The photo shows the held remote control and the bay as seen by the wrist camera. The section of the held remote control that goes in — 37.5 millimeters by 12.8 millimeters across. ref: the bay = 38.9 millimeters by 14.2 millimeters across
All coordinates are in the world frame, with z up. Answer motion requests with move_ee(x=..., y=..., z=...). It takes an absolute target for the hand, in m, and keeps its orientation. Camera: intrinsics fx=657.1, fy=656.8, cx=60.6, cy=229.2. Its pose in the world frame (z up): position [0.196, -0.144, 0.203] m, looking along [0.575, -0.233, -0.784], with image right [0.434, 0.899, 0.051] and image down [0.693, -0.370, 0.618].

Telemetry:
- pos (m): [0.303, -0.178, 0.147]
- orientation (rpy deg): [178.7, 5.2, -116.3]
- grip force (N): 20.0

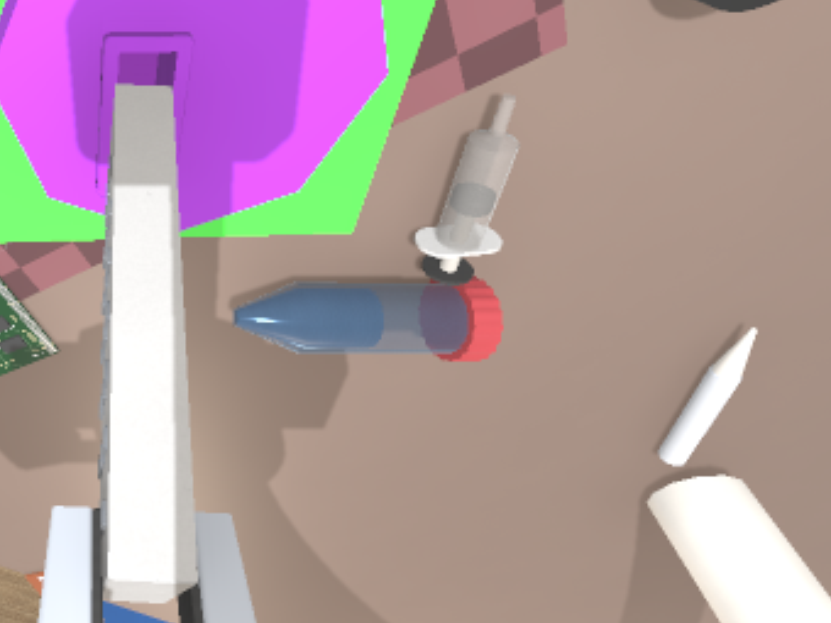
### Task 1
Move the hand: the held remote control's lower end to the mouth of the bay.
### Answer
move_ee(x=0.305, y=-0.176, z=0.138)
